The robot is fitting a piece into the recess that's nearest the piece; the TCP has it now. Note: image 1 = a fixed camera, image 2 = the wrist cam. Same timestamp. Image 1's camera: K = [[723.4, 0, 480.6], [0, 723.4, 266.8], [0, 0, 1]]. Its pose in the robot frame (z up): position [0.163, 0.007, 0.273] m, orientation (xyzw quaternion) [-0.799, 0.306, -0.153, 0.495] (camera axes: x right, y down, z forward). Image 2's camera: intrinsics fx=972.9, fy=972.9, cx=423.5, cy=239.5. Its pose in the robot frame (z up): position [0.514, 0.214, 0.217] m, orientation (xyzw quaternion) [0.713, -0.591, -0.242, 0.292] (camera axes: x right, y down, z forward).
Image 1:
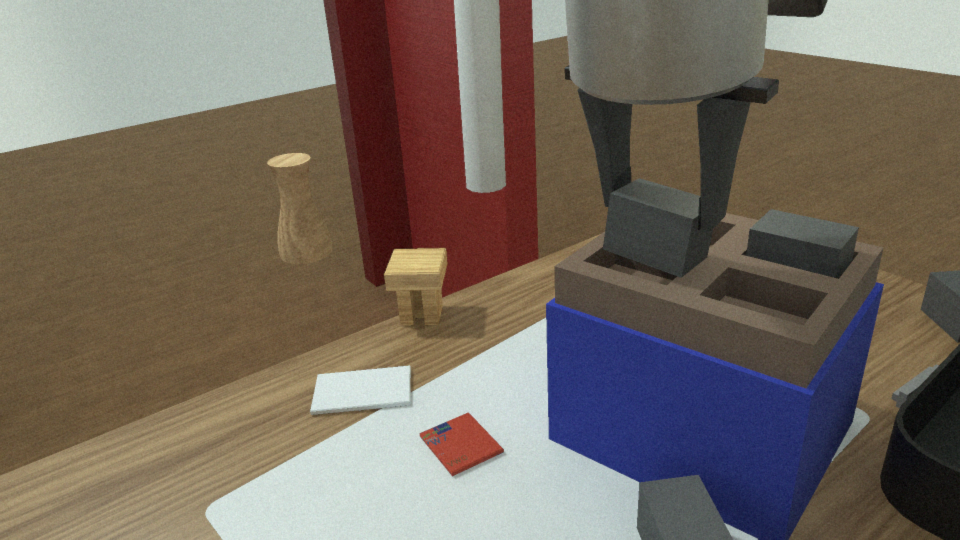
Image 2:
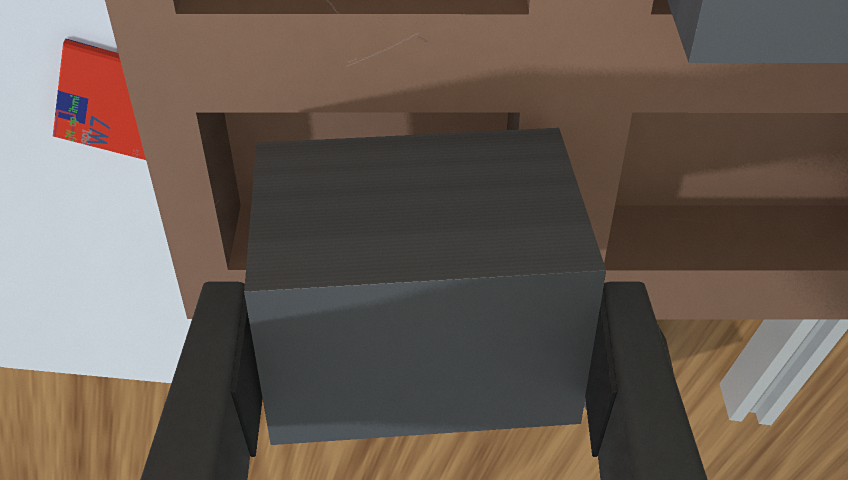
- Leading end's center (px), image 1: (654, 253)
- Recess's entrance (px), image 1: (639, 259)
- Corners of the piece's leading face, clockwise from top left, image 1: (602, 249), (630, 231), (707, 257), (681, 277)
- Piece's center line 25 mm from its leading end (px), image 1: (663, 205)
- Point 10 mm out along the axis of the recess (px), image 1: (640, 241)
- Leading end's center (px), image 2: (410, 214)
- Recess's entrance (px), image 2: (362, 197)
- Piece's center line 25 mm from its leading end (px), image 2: (424, 340)
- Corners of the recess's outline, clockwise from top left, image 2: (195, 112), (520, 112), (506, 270), (227, 270)
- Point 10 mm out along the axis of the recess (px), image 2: (359, 244)
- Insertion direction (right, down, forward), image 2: [0.00, -0.70, 0.71]
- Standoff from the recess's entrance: 5 mm
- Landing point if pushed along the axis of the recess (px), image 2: (410, 191)
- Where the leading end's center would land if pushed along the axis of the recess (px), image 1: (654, 262)

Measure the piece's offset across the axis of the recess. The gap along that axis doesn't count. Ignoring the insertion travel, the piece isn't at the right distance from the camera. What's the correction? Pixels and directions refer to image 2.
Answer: Move it farther from the camera.

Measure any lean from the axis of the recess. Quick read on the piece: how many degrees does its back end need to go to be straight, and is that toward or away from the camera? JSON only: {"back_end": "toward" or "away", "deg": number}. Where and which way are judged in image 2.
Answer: {"back_end": "away", "deg": 4}

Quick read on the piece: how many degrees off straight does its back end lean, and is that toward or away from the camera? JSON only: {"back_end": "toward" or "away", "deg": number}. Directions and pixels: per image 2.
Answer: {"back_end": "toward", "deg": 4}

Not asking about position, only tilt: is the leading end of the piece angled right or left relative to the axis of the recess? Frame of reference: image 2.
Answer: Left

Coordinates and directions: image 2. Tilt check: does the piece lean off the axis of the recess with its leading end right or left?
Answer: Left

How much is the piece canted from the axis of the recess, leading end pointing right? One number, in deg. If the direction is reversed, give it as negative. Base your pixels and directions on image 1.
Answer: -6

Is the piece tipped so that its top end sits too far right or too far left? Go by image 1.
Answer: right

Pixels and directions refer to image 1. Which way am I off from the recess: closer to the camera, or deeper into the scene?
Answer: Closer to the camera.

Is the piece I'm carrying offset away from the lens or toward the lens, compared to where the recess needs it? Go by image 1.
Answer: It's offset toward the lens.
